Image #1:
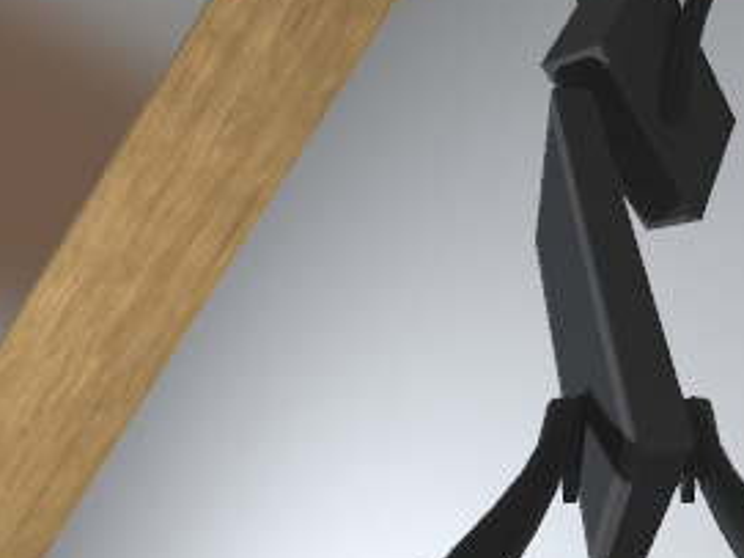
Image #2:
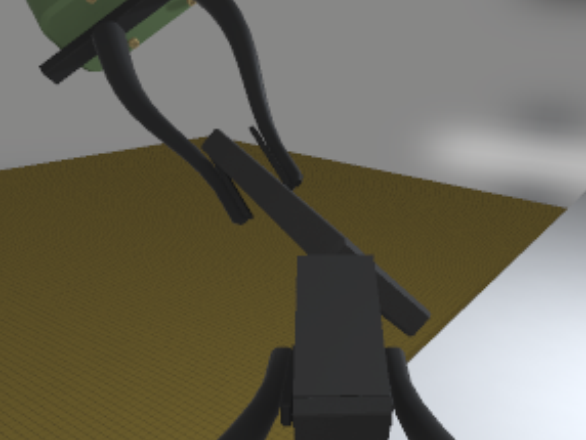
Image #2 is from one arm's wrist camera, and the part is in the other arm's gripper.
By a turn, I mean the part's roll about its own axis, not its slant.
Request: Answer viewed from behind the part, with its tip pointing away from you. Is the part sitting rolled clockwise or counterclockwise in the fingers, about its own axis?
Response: clockwise

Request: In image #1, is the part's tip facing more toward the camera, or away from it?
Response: away

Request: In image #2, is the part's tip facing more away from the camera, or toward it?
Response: toward
